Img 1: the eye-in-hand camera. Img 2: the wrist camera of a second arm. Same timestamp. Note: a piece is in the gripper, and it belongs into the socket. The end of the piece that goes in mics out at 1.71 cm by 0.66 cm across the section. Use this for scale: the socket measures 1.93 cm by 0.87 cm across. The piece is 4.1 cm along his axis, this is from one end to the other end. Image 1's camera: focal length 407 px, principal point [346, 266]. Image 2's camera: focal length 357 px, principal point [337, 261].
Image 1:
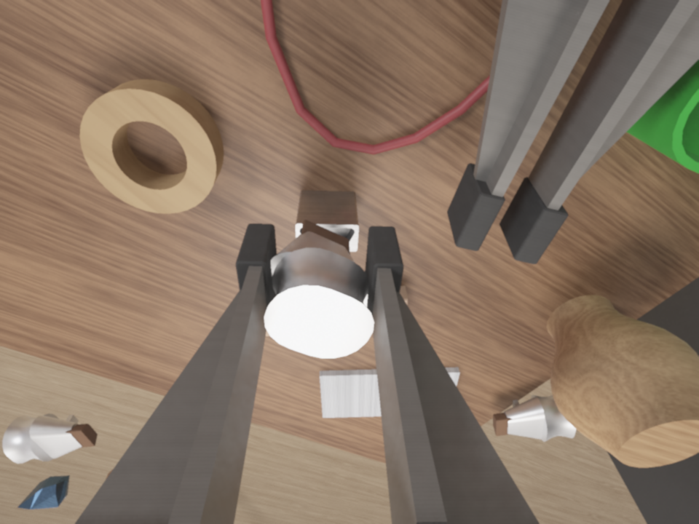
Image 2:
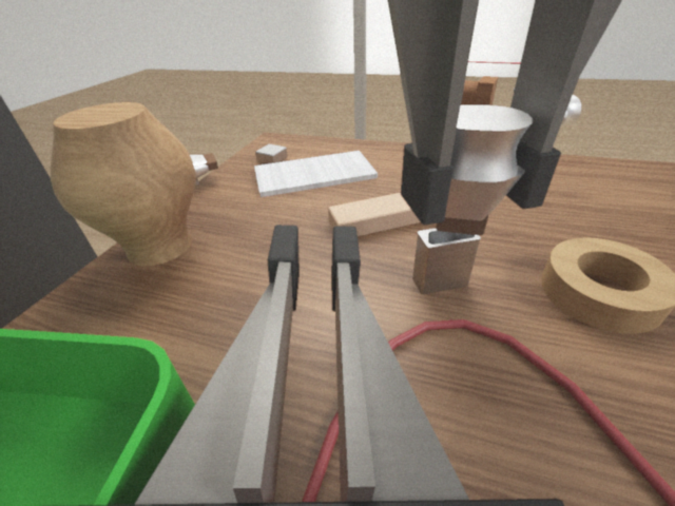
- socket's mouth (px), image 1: [327, 238]
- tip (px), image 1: [322, 236]
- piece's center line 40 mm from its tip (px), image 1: [319, 321]
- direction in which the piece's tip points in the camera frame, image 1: [-0.03, -0.61, 0.79]
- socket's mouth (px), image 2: [448, 234]
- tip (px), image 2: [459, 228]
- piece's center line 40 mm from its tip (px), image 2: [481, 120]
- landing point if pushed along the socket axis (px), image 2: [456, 240]
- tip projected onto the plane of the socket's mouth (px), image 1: [323, 227]
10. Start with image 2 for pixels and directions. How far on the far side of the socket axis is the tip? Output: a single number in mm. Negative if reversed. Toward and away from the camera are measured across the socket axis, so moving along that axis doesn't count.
-2.9
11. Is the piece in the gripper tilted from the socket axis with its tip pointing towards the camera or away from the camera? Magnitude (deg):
0°
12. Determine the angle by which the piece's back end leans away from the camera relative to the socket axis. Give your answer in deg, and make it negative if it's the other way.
0
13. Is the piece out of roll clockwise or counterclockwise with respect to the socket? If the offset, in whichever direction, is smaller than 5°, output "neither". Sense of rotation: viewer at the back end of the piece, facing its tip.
clockwise
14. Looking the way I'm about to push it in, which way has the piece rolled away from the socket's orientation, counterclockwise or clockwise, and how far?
Clockwise, 27°.
